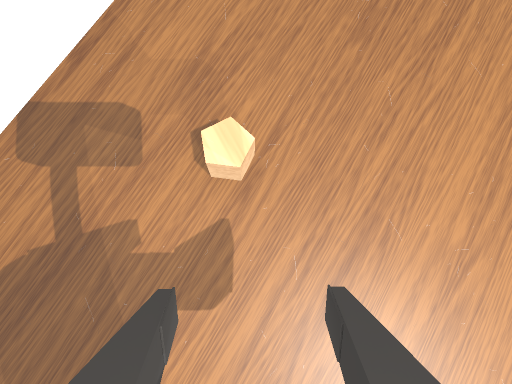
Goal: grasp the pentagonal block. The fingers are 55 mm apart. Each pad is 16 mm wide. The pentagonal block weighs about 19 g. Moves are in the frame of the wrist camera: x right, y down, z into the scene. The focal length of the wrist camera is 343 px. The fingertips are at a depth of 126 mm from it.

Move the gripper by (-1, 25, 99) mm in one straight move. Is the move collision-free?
Yes

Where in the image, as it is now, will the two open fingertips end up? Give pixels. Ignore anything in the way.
(209, 293) and (293, 292)

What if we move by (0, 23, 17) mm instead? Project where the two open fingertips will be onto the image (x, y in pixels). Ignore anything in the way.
(185, 346) and (317, 344)

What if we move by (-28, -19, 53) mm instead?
(145, 235) and (251, 233)

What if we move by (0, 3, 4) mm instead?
(179, 308) and (323, 305)

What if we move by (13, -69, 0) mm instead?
(211, 117) and (360, 116)
